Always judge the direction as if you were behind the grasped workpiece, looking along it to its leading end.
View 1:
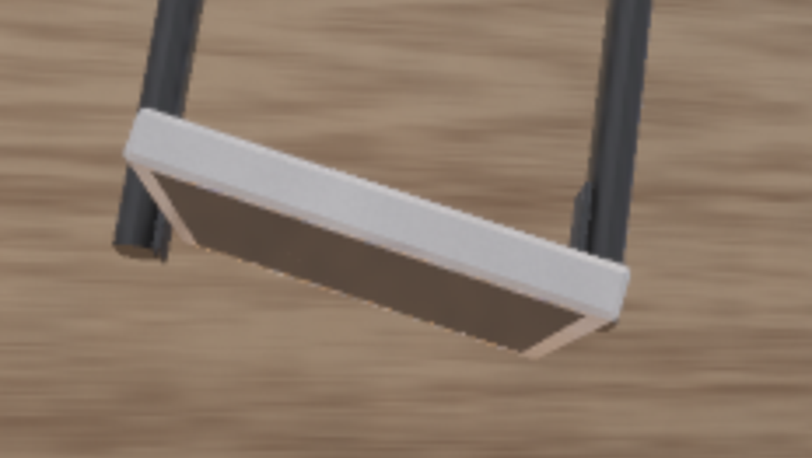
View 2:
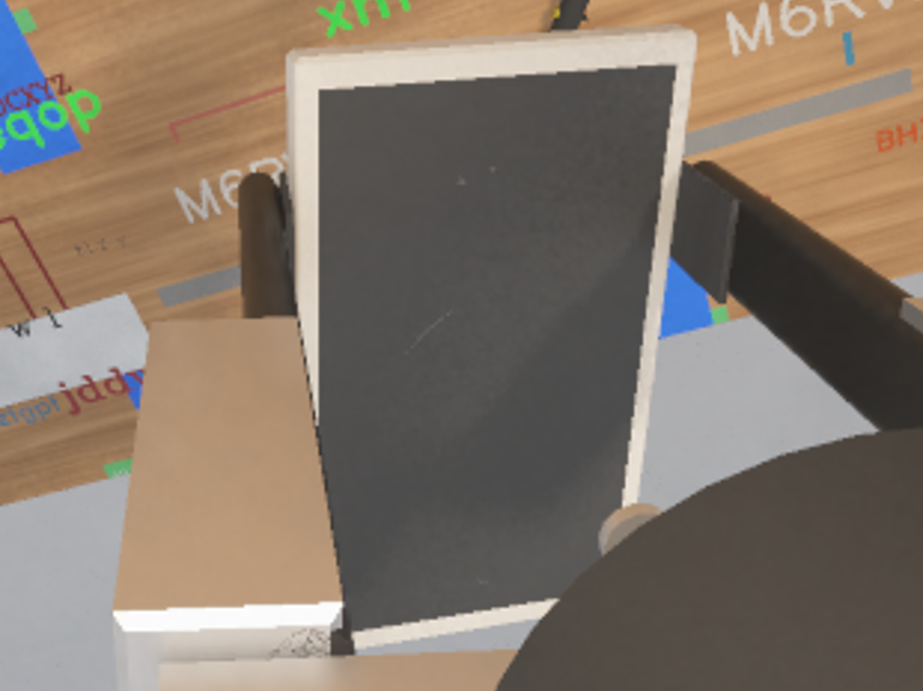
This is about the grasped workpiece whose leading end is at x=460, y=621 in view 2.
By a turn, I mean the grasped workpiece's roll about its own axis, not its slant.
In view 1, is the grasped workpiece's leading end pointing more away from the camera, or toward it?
toward
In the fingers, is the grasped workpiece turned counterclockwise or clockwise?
counterclockwise
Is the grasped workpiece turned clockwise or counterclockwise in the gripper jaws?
counterclockwise
